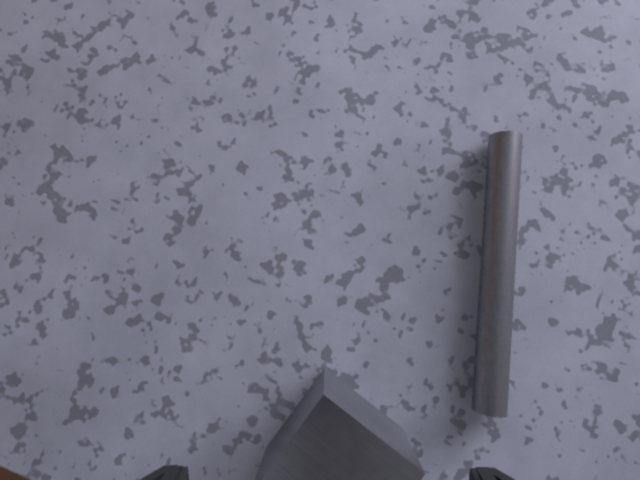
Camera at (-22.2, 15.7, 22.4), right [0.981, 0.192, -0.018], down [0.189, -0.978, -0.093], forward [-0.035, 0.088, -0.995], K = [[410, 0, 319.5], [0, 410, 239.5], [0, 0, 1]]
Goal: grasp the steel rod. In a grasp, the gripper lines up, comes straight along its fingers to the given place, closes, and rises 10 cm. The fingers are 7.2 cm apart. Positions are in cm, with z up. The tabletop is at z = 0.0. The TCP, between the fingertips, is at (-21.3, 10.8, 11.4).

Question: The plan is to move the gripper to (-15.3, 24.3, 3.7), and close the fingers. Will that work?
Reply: No.

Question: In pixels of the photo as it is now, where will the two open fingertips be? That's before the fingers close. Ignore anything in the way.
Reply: (431, 127) and (586, 126)

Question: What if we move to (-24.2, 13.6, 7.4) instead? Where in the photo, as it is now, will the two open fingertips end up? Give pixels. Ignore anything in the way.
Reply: (165, 327) and (363, 327)

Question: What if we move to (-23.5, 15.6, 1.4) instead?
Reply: (231, 275) and (372, 275)
